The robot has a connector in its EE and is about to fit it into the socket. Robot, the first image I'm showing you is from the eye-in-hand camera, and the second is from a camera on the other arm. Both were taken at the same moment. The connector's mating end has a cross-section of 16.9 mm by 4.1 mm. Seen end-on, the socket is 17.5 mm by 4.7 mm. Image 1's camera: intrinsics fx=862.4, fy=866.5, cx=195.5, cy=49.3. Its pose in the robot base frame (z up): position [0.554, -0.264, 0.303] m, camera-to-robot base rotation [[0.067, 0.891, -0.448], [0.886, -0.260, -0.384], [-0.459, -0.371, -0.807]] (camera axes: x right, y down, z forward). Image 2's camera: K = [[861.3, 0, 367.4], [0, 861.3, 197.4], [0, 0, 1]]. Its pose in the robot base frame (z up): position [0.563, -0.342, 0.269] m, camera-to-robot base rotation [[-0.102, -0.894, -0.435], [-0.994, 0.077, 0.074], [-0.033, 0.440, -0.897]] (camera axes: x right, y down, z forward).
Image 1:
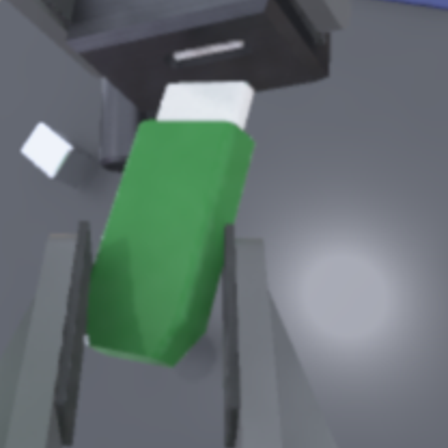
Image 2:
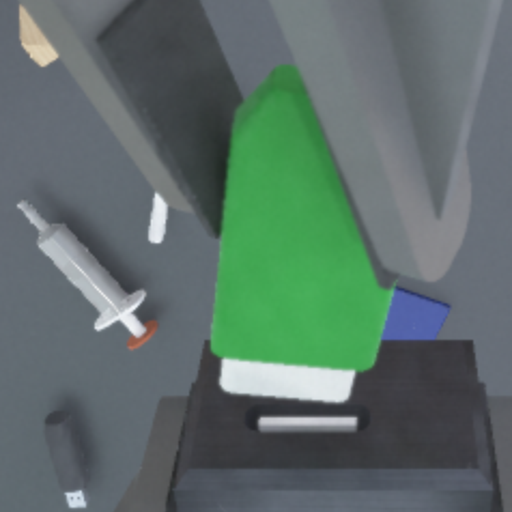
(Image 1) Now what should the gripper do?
Swing the connector's rear end 9° right and 6° towards the camera, pivoting on its leading end. Roll it 2° clockwise, as seen from its rear end. Shift the connector 1 mm left and 3 mm away from the camera. Then slide it straight in.
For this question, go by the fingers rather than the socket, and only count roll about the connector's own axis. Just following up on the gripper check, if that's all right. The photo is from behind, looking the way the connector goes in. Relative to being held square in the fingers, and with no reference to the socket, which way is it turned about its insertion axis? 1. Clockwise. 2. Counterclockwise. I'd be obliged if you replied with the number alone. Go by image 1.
2
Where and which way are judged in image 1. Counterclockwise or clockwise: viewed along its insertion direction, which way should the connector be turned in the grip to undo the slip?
It should be turned clockwise in the grip.
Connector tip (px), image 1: [209, 88]
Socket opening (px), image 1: [206, 55]
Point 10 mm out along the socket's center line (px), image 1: [200, 103]
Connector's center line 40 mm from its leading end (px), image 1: [141, 319]
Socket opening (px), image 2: [307, 417]
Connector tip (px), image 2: [285, 386]
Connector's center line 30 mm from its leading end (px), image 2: [318, 207]
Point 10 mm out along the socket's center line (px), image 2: [304, 368]
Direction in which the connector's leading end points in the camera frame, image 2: [-0.18, 0.79, 0.59]
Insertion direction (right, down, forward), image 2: [0.00, 0.80, 0.60]
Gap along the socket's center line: 8 mm
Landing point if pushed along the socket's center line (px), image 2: [288, 427]
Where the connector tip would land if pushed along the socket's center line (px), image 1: [214, 47]
